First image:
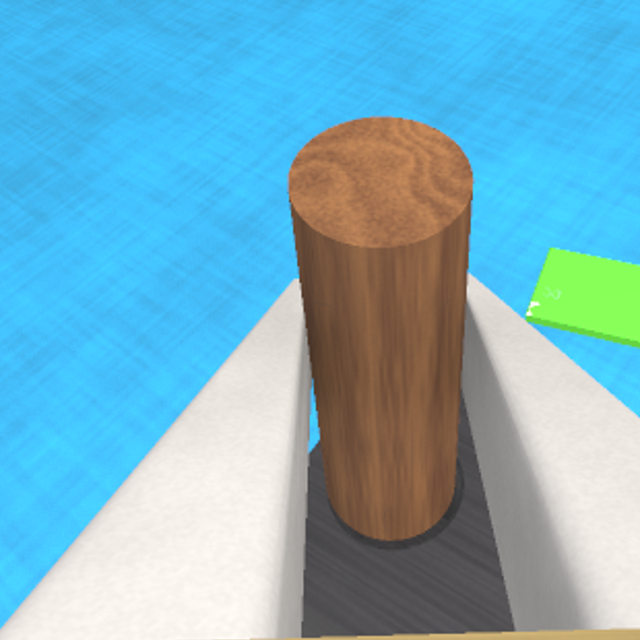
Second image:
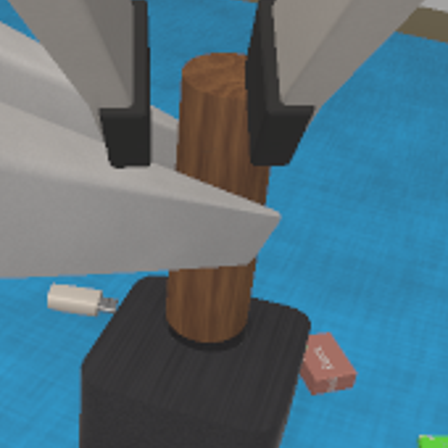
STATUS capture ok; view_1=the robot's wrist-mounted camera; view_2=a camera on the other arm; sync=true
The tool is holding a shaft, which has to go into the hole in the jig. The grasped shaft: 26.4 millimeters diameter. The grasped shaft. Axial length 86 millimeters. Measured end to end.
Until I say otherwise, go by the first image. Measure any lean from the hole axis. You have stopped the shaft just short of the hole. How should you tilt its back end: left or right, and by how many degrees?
Left, 5°
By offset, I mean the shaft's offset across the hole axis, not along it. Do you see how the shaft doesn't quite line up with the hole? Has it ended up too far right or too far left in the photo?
It's ended up too far left.
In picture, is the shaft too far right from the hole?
No
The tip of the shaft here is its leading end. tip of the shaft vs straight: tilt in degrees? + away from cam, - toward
+4°
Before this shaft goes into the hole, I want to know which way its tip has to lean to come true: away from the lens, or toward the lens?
Toward the lens
